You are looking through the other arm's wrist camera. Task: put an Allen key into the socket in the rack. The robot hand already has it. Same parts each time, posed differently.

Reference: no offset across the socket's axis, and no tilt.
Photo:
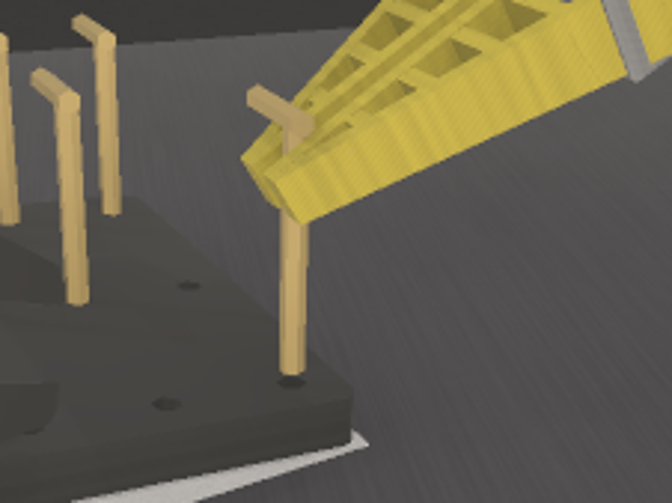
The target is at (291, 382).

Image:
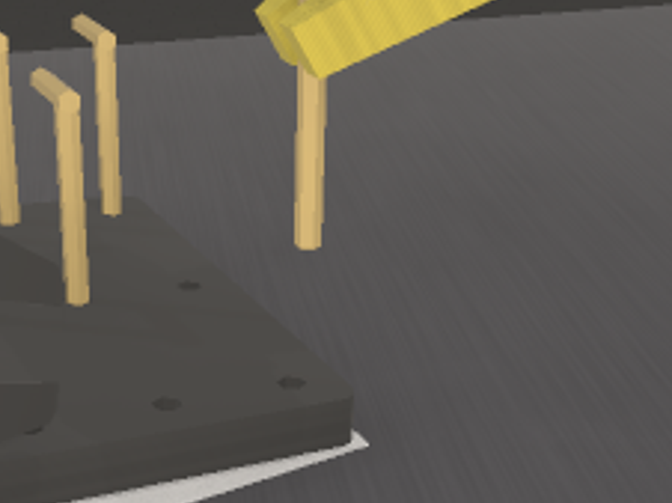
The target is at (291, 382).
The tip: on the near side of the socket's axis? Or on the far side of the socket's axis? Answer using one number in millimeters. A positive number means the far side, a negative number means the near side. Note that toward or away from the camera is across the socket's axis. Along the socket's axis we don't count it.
-2.5

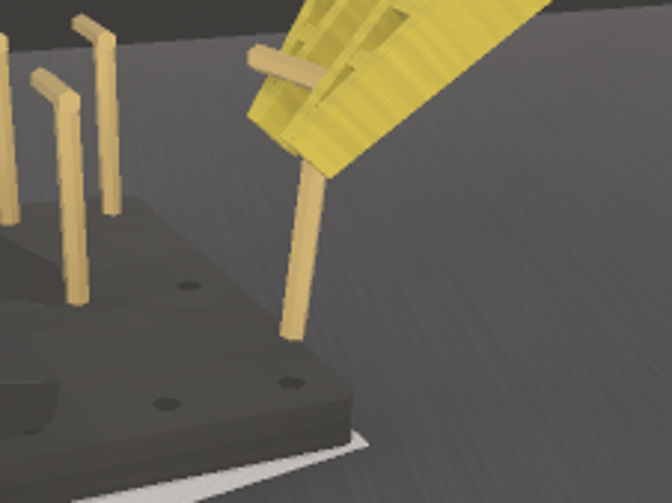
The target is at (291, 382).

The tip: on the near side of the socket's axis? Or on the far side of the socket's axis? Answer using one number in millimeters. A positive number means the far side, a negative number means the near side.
-0.2

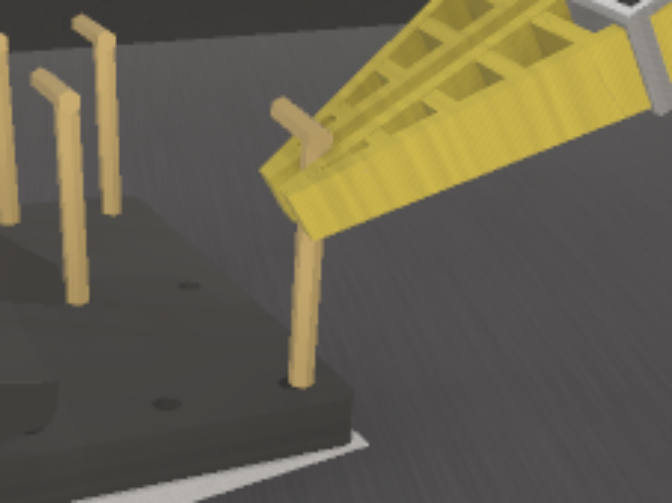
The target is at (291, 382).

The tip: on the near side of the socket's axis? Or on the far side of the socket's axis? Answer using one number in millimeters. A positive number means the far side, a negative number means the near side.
-1.4

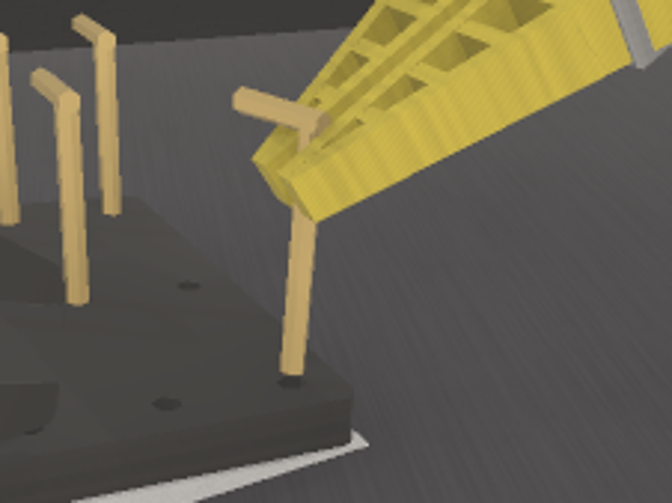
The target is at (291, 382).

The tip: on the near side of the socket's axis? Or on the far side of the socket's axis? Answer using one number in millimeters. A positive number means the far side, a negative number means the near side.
0.3

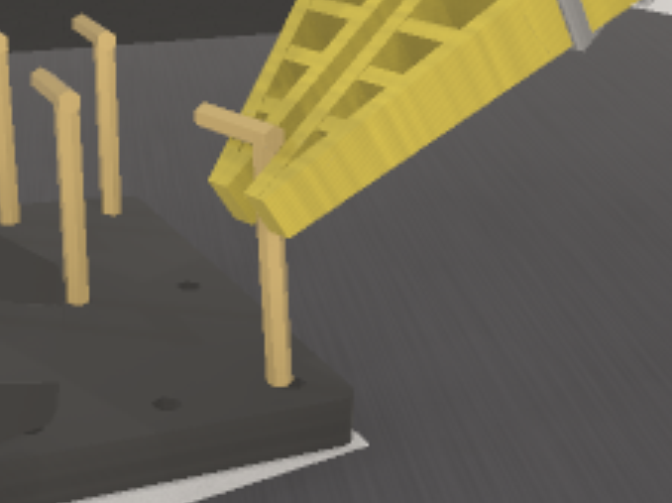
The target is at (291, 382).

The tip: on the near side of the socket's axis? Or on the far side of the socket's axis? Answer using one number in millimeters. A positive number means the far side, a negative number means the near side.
-0.7

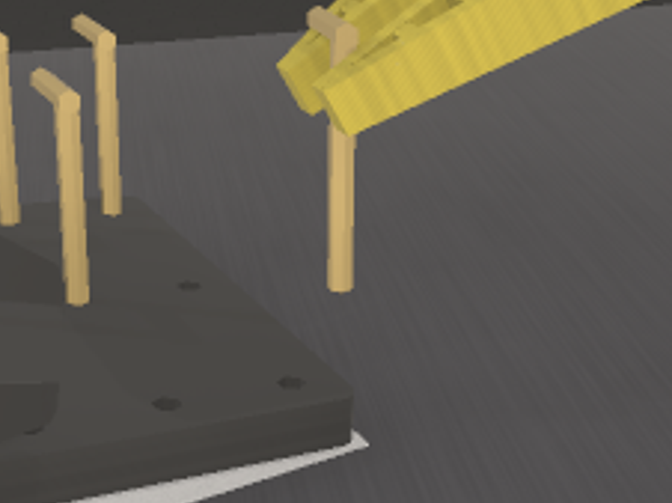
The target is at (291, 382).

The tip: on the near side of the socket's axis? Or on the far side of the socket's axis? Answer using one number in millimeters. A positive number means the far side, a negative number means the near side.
7.6

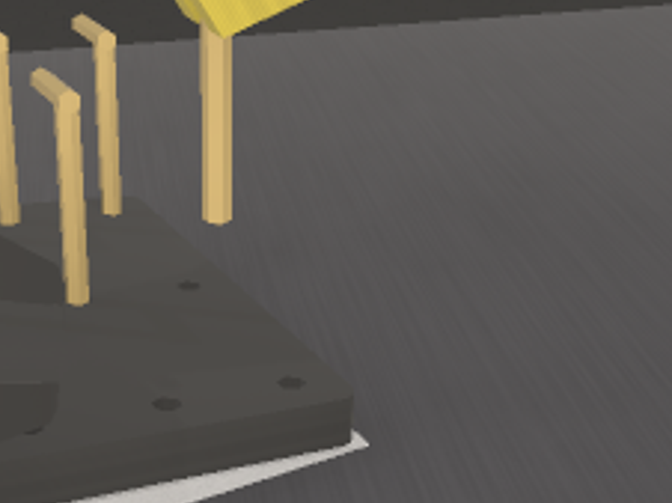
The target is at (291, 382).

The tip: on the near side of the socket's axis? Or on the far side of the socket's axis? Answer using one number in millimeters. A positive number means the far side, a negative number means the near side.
-12.1
